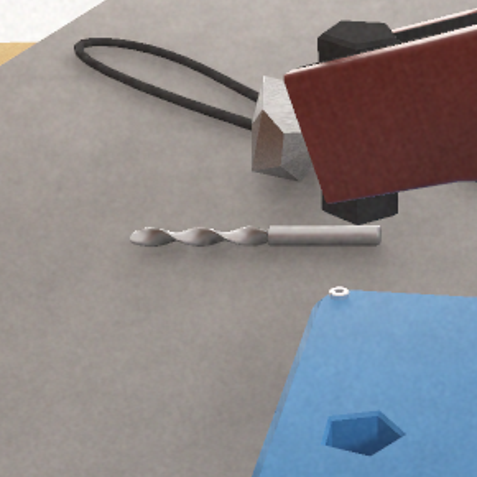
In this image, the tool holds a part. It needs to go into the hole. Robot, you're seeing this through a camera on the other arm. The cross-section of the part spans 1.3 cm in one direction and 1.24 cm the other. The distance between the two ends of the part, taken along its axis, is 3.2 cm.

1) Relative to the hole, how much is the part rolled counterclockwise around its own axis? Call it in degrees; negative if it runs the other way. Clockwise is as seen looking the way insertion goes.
-16
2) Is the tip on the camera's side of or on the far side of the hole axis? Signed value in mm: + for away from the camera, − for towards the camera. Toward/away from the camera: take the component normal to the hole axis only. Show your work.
Tip at (361, 209), hole at (361, 431)
Gap along the axis ≈ 38.8 mm
Pushed straight in, it lands at (358, 402)
Its miss has a component of 29.0 px away from the camera
Scale that way ≈ 2.86 px/mm
Offset = 29.0 / 2.86 = 10.1 mm
Final answer: 10.1
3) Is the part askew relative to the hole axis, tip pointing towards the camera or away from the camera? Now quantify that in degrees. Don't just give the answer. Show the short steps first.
If it were straight, the part would be seen about 69° from end-on
It's seen about 62° from end-on
Its back end leans 69 - 62 = 7° towards the camera, so its tip points away from the camera
Final answer: Away, 7°
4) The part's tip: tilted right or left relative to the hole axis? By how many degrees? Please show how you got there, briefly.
Tip at (361, 209)
30 mm back along its center line: (360, 43)
If it were straight, that would be at (363, 37)
The difference has a component of 2.9 px left
At about 6.25 px/mm, that's 2.9 / 6.25 = 0.5 mm
Its back end leans asin(0.5 / 30) = 1° that way, so its tip points right
Final answer: Right, 1°
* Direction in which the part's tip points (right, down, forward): [-0.07, 0.86, 0.51]
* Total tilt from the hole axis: 7°
